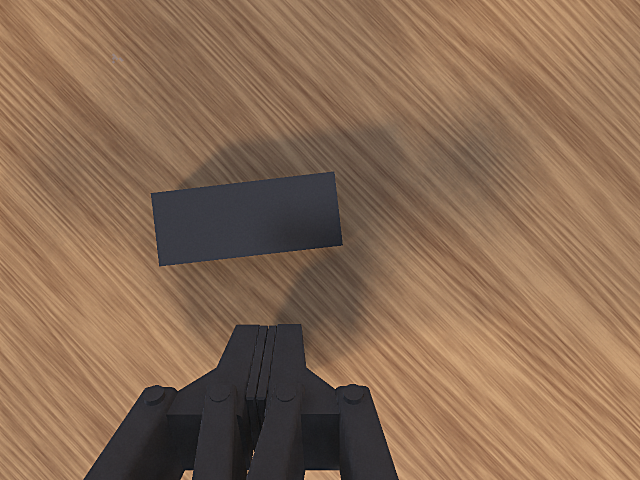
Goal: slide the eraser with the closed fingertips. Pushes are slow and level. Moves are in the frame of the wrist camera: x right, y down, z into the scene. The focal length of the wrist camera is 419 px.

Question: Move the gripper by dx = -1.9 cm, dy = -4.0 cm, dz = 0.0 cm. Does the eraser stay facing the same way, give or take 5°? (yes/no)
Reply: no
